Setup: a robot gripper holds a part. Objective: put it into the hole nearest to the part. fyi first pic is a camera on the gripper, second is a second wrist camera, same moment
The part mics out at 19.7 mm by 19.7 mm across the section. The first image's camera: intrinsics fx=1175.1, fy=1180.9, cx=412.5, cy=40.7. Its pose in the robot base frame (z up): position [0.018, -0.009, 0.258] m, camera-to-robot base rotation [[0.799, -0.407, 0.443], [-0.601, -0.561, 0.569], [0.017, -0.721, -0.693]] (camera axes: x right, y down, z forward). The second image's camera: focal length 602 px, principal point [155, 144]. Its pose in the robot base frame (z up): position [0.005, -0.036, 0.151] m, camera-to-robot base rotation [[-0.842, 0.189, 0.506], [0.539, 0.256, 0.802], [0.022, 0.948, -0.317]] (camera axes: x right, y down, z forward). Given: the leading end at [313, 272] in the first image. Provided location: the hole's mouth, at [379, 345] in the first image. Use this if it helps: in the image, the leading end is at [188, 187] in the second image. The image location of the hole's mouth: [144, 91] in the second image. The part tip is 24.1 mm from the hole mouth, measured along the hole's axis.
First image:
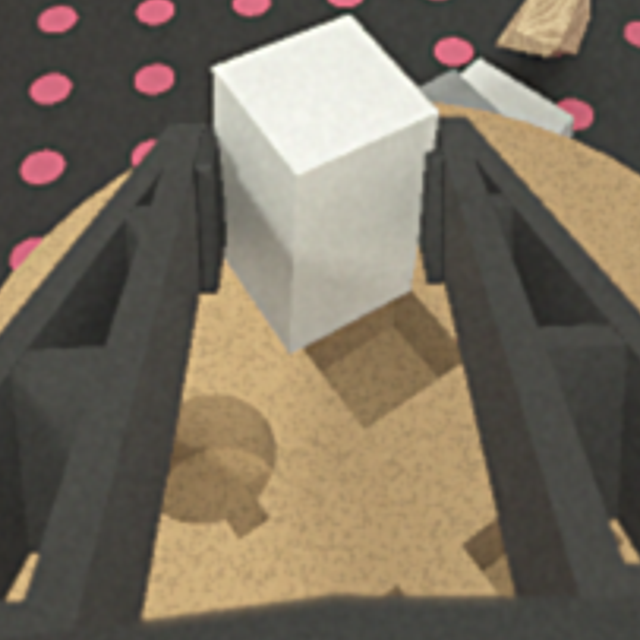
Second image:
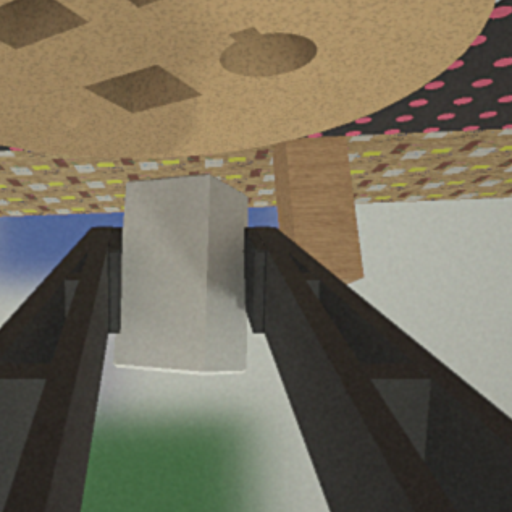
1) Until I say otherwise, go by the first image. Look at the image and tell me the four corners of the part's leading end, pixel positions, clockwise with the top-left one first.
[224, 254], [334, 202], [404, 291], [290, 351]
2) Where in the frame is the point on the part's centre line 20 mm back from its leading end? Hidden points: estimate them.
[319, 180]
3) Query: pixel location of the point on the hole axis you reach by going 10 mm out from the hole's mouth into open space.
[379, 309]
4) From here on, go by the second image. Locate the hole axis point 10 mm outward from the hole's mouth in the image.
[144, 131]
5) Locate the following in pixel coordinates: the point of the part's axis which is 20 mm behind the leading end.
[185, 281]
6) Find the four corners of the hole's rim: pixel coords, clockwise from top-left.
[82, 87], [157, 64], [203, 95], [132, 113]
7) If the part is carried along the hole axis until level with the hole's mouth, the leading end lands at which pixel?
[184, 85]
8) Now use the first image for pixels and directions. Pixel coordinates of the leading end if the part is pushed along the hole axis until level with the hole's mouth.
[320, 363]
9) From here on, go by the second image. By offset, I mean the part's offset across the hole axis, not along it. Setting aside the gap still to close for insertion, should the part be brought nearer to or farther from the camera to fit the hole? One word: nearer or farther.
farther
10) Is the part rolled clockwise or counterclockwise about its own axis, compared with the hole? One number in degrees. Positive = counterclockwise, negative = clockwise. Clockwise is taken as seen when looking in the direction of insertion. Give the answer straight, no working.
-2
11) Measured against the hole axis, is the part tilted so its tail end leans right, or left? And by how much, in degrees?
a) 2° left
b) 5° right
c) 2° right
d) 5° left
d
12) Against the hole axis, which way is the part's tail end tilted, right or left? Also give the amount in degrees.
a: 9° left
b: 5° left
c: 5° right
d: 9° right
b
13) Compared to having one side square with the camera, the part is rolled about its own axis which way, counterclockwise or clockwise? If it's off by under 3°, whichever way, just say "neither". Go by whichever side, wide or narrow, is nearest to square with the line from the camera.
Counterclockwise
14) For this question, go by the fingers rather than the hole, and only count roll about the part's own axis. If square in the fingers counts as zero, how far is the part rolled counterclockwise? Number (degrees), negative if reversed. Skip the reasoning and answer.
+31
